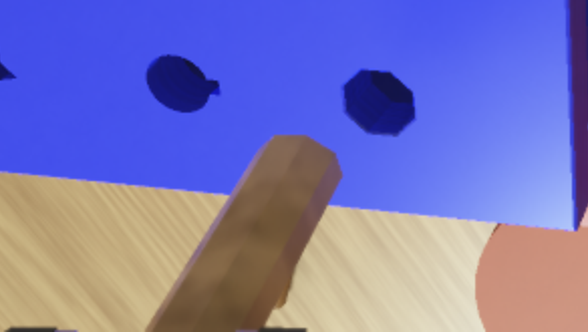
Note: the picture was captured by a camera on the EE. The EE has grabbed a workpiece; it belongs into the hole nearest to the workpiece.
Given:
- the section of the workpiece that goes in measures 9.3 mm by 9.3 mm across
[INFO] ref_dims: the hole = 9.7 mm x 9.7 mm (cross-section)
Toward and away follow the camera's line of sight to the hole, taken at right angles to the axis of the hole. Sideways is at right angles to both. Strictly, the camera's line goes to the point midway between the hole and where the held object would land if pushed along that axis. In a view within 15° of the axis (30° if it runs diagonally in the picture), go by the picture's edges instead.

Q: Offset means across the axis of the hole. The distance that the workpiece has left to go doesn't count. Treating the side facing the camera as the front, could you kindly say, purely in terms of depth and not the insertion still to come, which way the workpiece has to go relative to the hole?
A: Toward the back

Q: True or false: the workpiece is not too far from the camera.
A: True

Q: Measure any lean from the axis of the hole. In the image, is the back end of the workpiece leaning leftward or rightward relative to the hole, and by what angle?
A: Rightward, 10.1°

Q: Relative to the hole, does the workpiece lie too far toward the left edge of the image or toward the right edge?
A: It lies too far toward the left edge.

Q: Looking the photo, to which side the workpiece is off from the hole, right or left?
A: Left

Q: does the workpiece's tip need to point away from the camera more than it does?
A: yes
